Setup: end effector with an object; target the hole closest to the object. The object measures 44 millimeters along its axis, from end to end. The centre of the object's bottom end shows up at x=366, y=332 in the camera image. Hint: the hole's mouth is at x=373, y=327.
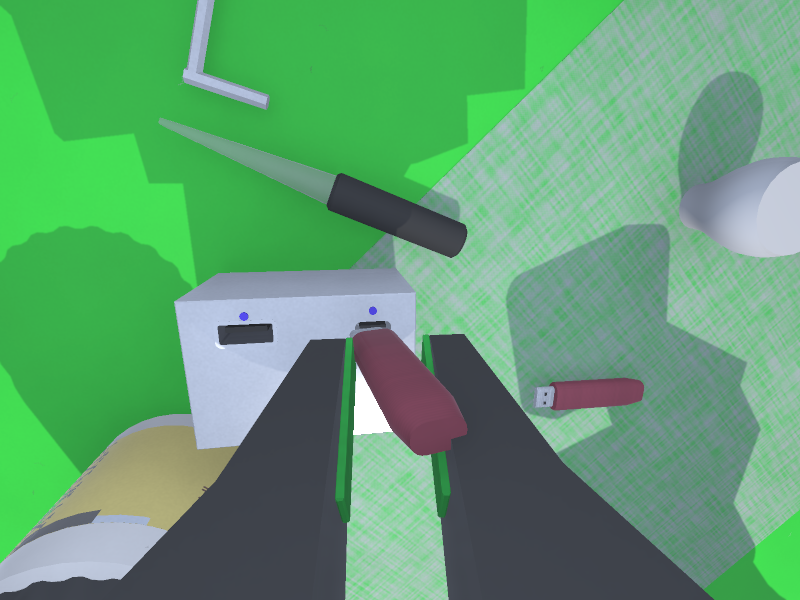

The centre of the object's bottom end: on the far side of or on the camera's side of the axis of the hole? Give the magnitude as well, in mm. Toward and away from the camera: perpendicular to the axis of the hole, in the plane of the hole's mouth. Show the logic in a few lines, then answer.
Tip at x=366, y=332, hole at x=373, y=327
Gap along the axis ≈ 2.1 mm
Pushed straight in, it lands at x=365, y=329
Its miss has a component of 0.5 px away from the camera
Scale that way ≈ 3.8 px/mm
Offset = 0.5 / 3.8 = 0.1 mm
=> 0.1 mm to the far side
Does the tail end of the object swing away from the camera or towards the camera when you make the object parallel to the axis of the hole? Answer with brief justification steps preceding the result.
Tip at x=366, y=332
30 mm back along its center line: x=406, y=390
If it were straight, that would be at x=379, y=392
The difference has a component of 6.2 px away from the camera
At about 5.25 px/mm, that's 6.2 / 5.25 = 1.2 mm
Its tail end leans asin(1.2 / 30) = 2° that way, so its tip points towards the camera
=> towards
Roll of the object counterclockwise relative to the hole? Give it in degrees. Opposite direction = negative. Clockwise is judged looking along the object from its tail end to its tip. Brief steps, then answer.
Across its tip, its midline runs from x=349, y=335 to x=382, y=330
Matched to the hole, that would run from x=349, y=334 to x=382, y=331
So it's rolled about 1° counterclockwise
=> 1
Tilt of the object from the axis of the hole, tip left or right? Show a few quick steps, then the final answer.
Tip at x=366, y=332
30 mm back along its center line: x=406, y=390
If it were straight, that would be at x=379, y=392
The difference has a component of 27.3 px right
At about 5.89 px/mm, that's 27.3 / 5.89 = 4.6 mm
Its tail end leans asin(4.6 / 30) = 9° that way, so its tip points left
=> left
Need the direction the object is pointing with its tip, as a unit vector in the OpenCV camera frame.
[-0.31, -0.25, 0.92]
